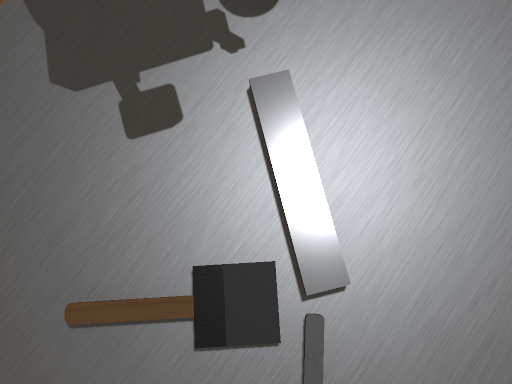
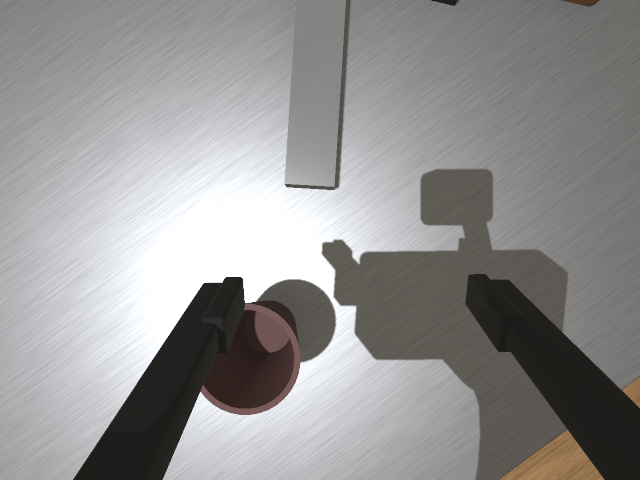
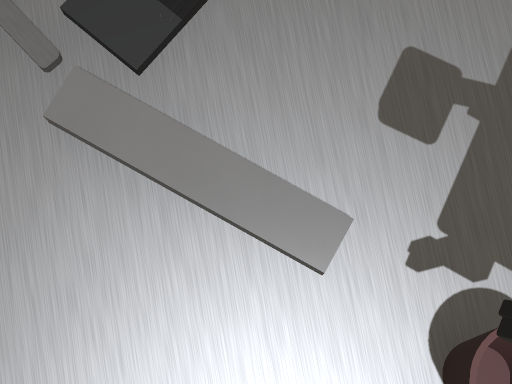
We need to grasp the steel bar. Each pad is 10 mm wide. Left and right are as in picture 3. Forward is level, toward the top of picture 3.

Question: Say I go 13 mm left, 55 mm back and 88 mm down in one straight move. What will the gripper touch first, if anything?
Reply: Nothing
